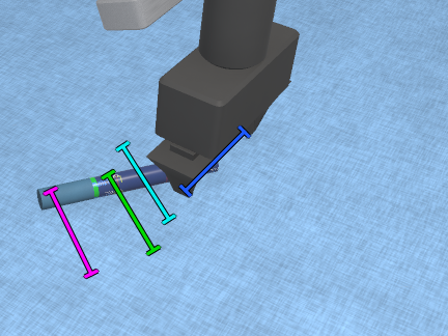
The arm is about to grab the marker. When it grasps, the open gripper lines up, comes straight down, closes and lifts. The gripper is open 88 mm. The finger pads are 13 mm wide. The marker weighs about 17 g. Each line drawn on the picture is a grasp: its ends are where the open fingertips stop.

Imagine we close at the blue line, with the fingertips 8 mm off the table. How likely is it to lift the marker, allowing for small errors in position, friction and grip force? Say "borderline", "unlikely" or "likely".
unlikely
